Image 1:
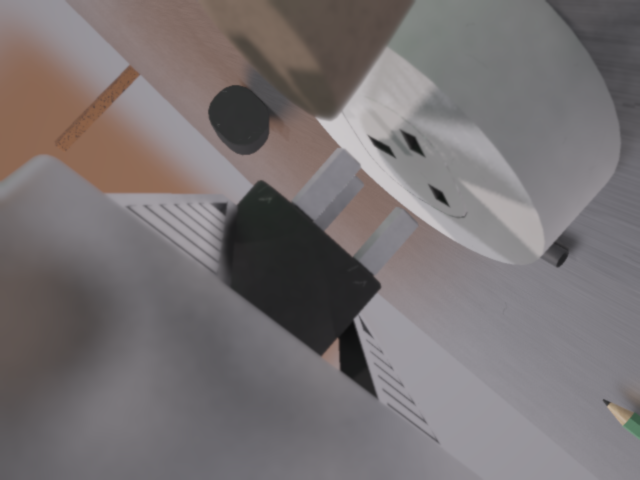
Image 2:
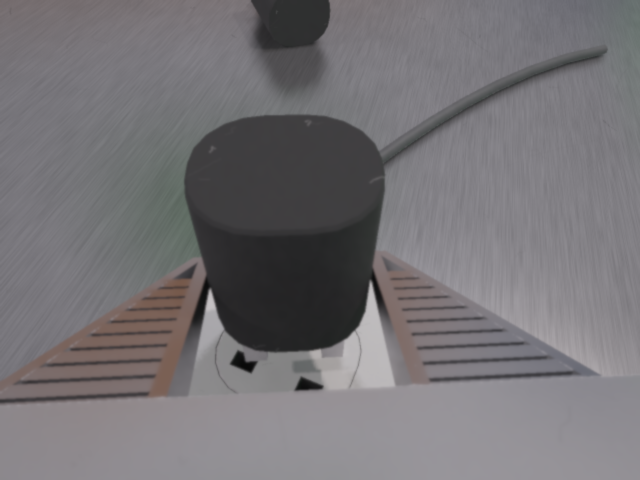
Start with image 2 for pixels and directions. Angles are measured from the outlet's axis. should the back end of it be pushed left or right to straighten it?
right
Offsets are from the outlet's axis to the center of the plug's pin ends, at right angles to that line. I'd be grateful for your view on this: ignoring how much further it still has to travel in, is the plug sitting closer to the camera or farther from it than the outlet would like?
farther
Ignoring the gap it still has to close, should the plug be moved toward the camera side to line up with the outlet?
Yes
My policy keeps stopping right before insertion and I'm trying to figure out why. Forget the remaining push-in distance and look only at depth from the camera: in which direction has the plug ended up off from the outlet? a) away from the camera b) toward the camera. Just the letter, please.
a
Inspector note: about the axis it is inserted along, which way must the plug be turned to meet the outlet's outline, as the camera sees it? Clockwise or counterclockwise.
clockwise
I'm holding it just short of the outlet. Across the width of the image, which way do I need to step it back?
To the left.
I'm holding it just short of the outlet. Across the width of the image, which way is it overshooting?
To the right.
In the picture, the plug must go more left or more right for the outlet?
More left
